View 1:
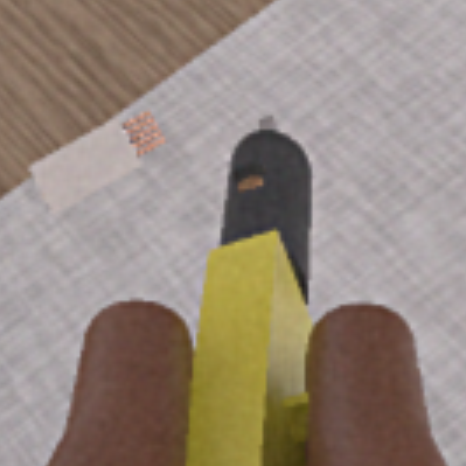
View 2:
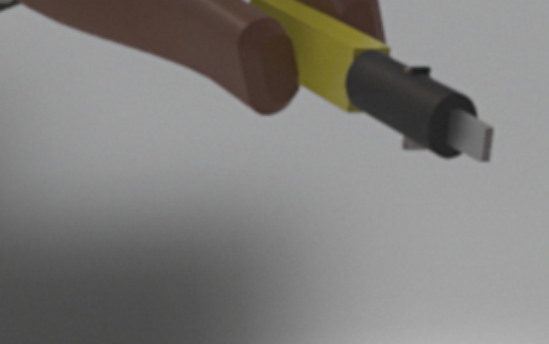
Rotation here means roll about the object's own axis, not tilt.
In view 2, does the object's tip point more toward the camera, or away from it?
Toward
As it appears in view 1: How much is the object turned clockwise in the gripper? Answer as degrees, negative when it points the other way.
-20
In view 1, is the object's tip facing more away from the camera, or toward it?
Away
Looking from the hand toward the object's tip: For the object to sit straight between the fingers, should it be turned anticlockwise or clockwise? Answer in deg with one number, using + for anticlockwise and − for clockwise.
-20
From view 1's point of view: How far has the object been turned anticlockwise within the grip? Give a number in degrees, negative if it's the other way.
20
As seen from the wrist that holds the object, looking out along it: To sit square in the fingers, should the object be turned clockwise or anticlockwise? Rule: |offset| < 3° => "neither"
Clockwise
